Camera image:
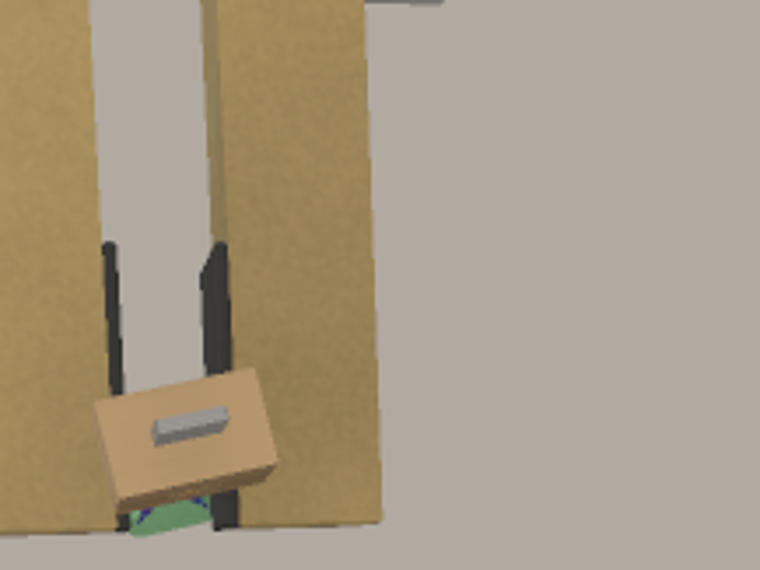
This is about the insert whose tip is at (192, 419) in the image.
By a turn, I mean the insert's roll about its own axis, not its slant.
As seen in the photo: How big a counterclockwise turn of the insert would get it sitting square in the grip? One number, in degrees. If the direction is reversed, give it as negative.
-11

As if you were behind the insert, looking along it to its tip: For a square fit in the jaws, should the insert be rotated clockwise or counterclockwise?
Counterclockwise

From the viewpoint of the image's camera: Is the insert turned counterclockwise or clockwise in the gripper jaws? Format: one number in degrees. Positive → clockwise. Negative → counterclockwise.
-11
